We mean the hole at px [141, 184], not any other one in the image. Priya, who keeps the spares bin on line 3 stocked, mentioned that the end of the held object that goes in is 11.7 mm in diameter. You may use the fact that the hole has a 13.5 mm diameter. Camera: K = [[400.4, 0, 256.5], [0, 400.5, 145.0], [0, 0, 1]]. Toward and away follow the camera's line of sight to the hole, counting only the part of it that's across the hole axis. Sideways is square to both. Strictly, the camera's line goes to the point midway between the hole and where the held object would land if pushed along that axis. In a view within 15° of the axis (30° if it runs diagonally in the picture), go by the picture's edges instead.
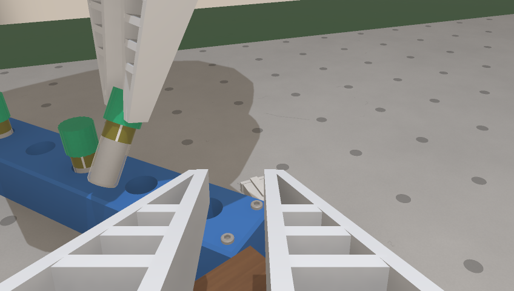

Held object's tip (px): (101, 183)
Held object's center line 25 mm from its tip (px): (121, 123)
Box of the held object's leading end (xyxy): [88, 178, 115, 188]
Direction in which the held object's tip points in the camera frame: [-0.32, 0.95, 0.03]
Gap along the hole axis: 8 mm
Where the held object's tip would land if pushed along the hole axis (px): (105, 198)
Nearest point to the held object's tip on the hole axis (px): (138, 169)
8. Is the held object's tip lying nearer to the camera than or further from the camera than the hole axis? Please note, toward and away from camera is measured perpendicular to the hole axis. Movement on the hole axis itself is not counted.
Nearer
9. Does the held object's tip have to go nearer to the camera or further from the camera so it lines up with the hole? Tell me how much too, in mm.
Further, 4 mm
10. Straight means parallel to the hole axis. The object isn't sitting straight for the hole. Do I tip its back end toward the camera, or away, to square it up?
Toward
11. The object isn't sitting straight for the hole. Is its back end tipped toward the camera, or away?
Away
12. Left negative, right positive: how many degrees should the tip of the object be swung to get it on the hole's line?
29°
